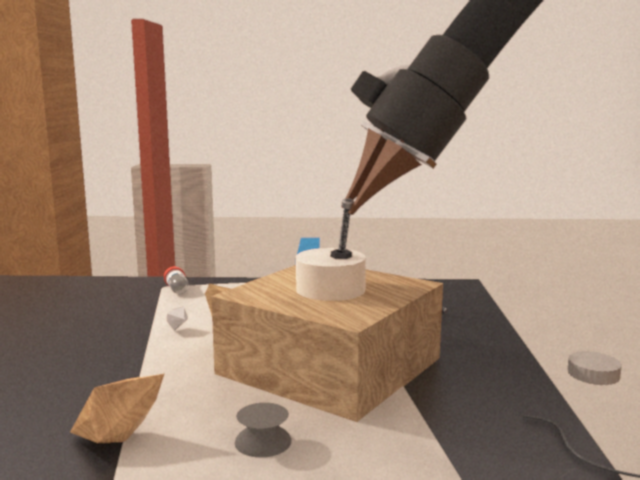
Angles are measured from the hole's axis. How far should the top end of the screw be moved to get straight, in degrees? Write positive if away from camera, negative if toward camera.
+12.2°
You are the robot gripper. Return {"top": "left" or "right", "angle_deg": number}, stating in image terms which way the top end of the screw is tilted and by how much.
{"top": "right", "angle_deg": 6.4}
